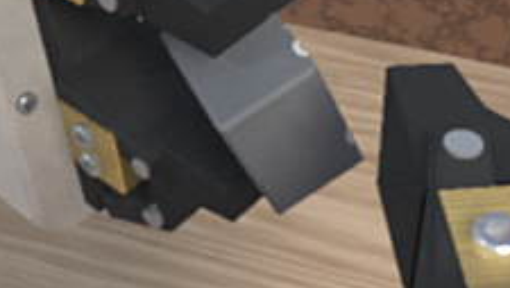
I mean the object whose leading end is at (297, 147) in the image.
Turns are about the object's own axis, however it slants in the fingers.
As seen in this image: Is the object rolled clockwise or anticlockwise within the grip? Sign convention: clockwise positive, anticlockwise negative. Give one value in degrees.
-20

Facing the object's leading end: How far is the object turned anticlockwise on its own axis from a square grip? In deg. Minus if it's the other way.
+20

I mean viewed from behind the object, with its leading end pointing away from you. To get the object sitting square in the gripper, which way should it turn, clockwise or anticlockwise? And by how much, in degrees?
anticlockwise, 20 degrees
